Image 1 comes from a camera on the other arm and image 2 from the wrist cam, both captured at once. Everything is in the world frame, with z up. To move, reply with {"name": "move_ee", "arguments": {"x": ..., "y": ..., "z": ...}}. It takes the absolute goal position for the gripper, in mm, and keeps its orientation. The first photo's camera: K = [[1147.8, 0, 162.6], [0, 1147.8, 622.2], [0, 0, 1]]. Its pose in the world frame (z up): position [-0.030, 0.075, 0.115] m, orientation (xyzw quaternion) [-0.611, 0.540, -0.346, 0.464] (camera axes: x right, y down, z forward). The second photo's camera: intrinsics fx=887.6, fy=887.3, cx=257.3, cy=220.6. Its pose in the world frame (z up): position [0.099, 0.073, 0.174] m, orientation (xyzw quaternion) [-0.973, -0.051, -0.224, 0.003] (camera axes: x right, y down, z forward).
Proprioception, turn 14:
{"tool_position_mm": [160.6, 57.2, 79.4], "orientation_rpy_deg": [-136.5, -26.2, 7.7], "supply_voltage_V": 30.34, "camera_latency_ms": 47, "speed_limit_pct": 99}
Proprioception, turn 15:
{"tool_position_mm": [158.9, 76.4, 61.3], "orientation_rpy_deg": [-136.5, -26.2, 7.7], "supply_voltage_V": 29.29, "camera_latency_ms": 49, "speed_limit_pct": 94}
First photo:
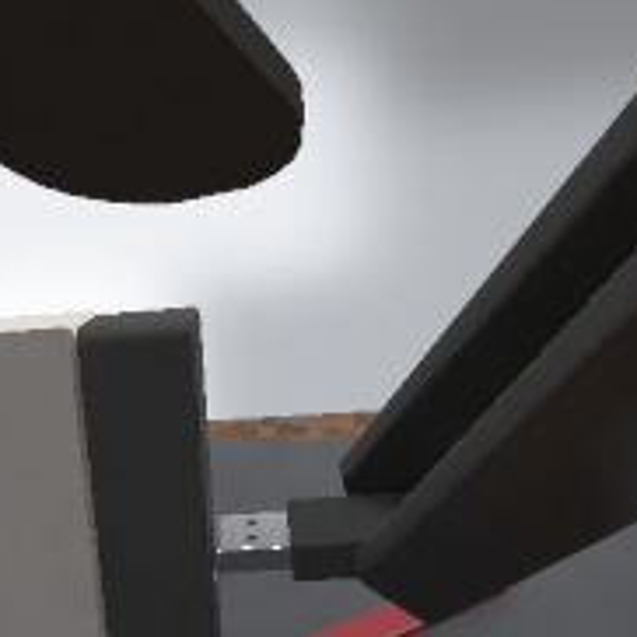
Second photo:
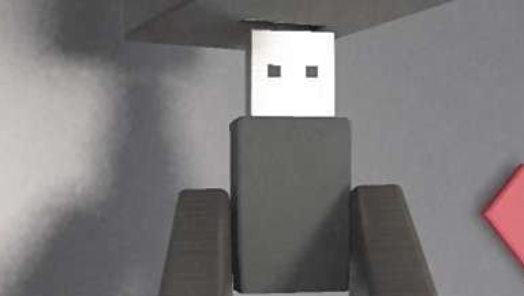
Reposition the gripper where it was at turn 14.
{"name": "move_ee", "arguments": {"x": 160.6, "y": 57.2, "z": 79.4}}
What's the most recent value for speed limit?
94%
